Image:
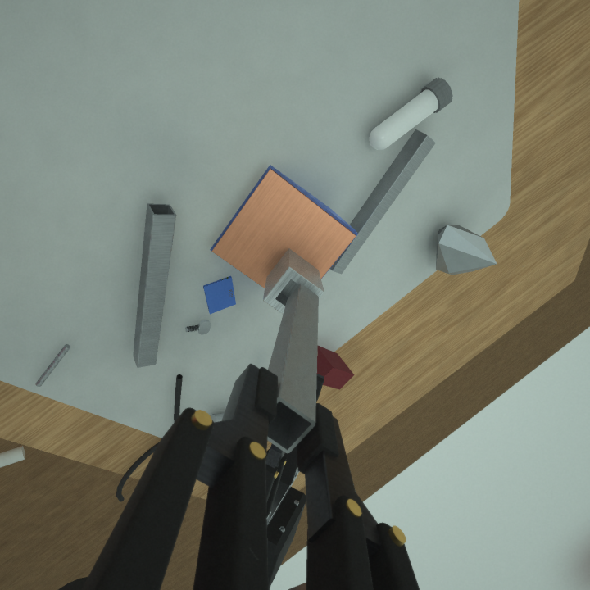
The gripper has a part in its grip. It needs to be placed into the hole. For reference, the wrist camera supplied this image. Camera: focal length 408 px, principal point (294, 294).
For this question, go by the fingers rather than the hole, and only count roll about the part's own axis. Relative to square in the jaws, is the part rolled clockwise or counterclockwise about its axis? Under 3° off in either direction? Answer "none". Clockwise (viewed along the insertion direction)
none
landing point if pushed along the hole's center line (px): (302, 297)
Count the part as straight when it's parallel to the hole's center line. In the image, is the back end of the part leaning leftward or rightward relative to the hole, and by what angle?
Leftward, 4°
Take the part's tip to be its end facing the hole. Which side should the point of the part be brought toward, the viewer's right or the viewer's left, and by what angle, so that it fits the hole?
The viewer's left, 4°
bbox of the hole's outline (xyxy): [275, 279, 311, 313]
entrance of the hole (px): (293, 296)
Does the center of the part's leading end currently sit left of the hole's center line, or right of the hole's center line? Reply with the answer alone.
right
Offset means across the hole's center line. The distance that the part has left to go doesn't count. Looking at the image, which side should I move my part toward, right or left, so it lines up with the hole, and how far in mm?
Left, 6 mm
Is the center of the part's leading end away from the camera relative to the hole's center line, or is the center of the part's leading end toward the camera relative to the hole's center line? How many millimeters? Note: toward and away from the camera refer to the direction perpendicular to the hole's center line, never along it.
away, 1 mm
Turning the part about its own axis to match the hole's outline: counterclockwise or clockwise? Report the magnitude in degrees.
0°
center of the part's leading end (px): (302, 298)
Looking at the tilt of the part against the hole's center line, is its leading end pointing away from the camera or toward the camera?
away
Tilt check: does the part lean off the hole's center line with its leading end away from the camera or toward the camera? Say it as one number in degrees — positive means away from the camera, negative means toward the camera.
3
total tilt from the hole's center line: 6°
